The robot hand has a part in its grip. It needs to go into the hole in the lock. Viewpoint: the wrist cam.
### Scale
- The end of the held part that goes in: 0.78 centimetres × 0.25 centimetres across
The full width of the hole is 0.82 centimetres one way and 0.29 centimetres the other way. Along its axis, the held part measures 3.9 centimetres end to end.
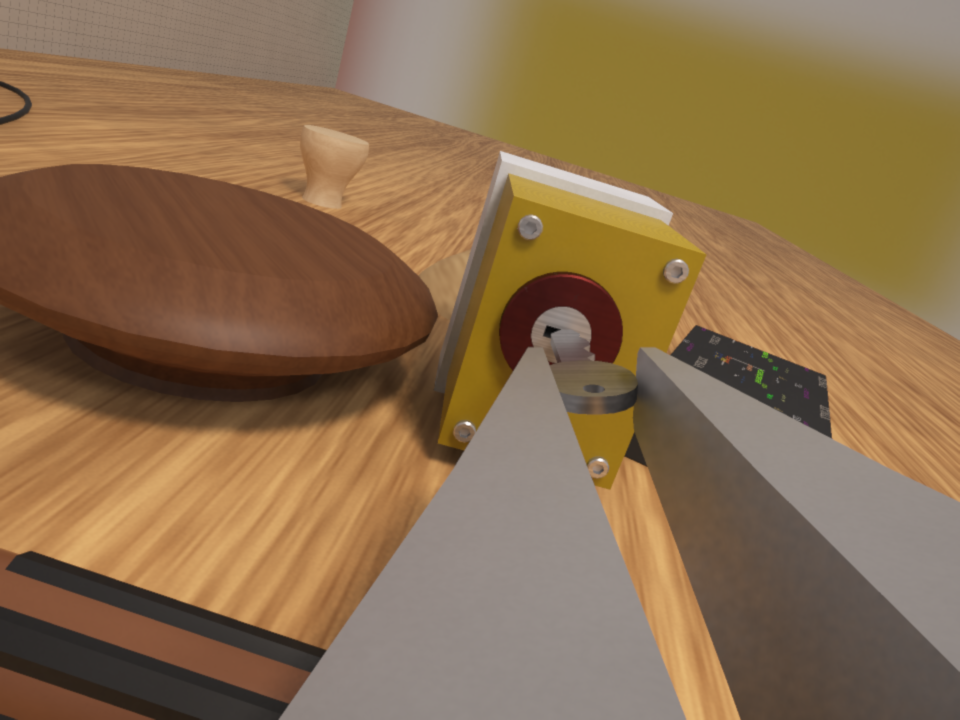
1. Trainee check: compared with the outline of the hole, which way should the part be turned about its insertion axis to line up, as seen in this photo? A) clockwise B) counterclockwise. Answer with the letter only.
A
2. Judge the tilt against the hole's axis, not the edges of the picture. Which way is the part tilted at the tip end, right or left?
Left
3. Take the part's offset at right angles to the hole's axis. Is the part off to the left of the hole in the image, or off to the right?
It's off to the right.
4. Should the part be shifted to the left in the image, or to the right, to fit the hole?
It should be shifted to the left.
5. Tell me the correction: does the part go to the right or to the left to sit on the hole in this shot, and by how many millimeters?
To the left, 1.1 millimeters
